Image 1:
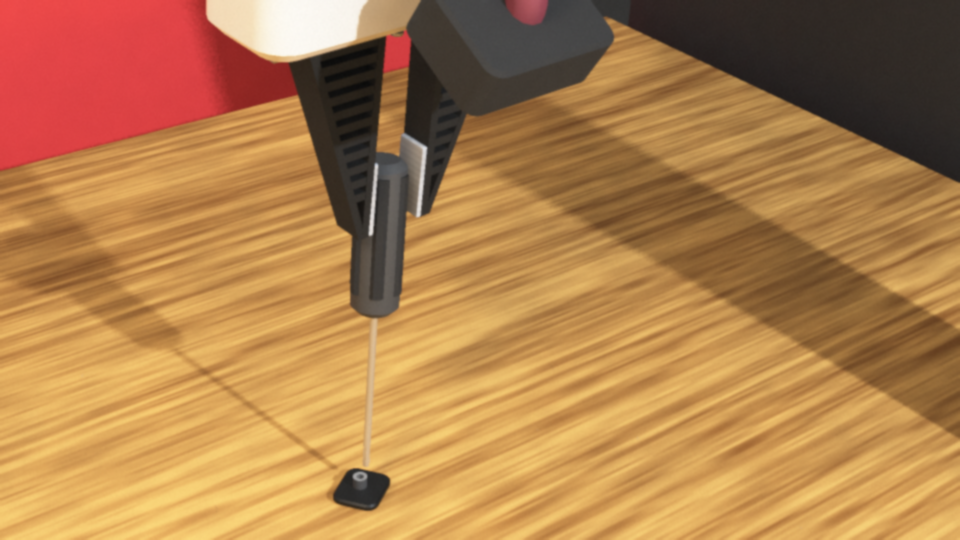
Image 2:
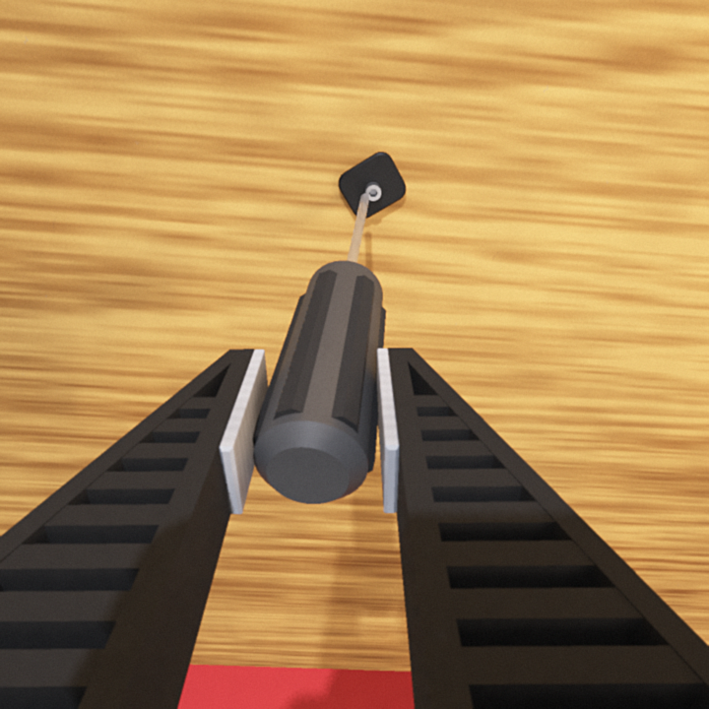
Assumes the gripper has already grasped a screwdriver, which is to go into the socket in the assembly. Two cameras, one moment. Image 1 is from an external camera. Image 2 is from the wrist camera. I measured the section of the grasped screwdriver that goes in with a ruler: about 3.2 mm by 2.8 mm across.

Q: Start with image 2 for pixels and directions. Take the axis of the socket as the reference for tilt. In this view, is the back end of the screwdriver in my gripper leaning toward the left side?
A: Yes

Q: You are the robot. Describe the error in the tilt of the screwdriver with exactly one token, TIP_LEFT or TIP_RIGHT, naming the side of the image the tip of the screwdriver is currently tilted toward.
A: TIP_RIGHT

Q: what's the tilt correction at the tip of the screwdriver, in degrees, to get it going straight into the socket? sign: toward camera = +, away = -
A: -3°

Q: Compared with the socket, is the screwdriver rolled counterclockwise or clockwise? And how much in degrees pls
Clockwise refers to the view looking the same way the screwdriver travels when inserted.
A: Hard to tell from this view: probably between 36 deg clockwise and 7 deg clockwise. A closer look or another angle would help.
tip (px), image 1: [365, 465]
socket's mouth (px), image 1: [360, 476]
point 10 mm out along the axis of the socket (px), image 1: [360, 457]
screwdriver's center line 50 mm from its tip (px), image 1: [371, 362]
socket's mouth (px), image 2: [373, 193]
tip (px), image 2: [365, 196]
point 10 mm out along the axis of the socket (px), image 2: [374, 200]
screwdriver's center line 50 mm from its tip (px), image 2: [353, 252]
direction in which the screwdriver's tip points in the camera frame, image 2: [0.09, -0.58, 0.81]
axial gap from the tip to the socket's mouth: 4 mm
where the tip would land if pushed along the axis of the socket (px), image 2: [365, 193]
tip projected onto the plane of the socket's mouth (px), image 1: [365, 473]
